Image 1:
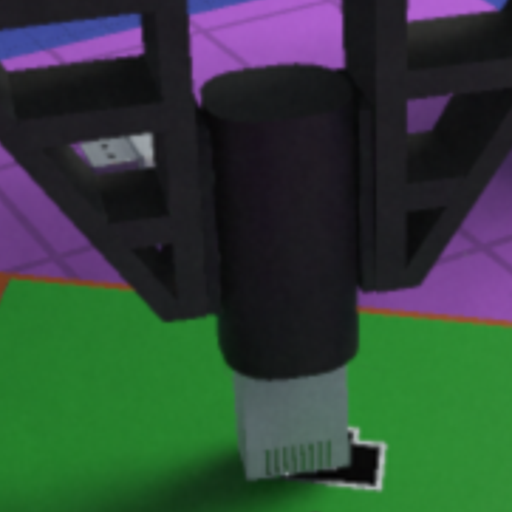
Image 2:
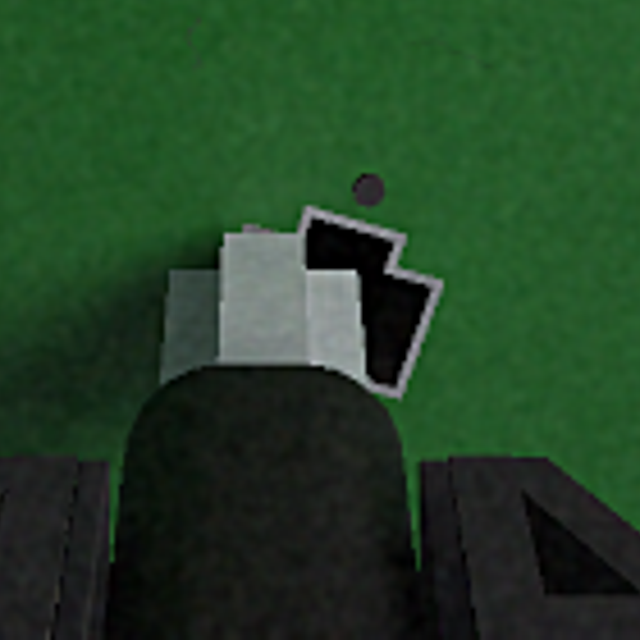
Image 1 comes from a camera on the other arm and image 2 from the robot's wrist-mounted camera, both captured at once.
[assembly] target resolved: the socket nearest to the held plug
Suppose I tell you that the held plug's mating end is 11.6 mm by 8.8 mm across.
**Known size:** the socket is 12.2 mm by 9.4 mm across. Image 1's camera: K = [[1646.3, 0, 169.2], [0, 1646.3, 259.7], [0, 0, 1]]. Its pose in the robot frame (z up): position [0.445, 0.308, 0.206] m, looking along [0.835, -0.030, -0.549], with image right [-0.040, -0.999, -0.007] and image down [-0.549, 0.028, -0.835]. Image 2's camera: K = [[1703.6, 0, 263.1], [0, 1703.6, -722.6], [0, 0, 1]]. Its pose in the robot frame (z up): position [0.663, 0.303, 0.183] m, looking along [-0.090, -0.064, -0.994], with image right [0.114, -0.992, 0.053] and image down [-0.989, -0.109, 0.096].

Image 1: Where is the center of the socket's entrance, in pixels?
(325, 460)
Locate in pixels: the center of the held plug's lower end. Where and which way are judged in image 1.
(292, 457)
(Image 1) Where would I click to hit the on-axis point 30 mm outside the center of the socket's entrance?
(338, 240)
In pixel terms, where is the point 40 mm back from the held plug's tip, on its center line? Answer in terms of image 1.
(277, 139)
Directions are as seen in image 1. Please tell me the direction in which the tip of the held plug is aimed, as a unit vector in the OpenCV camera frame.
[0.07, 0.88, 0.47]
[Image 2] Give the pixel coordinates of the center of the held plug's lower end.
(263, 319)
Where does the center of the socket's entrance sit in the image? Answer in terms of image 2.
(323, 311)
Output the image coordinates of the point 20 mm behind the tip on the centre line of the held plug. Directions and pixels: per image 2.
(263, 561)
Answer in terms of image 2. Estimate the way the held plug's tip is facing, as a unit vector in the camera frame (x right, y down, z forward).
[0.00, 0.00, 1.00]
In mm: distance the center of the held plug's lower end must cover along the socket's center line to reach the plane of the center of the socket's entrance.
0.8 mm
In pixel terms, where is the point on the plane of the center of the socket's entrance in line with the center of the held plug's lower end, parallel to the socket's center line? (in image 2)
(262, 311)
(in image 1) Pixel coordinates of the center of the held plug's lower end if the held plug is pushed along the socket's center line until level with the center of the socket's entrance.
(292, 463)
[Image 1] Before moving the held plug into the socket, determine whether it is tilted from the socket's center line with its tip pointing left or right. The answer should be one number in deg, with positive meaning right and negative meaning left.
4
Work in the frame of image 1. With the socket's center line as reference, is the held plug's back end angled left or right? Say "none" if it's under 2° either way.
left
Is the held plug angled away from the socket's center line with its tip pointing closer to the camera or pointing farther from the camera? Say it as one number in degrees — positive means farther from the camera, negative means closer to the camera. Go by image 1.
-5
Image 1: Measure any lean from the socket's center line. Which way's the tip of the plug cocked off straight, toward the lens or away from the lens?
Toward
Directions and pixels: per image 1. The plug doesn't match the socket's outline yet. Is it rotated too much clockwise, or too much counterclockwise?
It's rotated too much counterclockwise.
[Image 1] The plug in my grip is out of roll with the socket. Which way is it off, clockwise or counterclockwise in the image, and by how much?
Counterclockwise, by 19°.
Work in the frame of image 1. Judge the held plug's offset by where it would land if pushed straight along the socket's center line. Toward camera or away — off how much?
0.8 mm toward the camera.
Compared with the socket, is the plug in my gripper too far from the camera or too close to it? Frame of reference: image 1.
It's too close to the camera.
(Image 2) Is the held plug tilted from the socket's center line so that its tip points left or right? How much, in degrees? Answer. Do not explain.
right, 2°
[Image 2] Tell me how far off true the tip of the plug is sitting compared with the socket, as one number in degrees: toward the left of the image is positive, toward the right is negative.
-2°
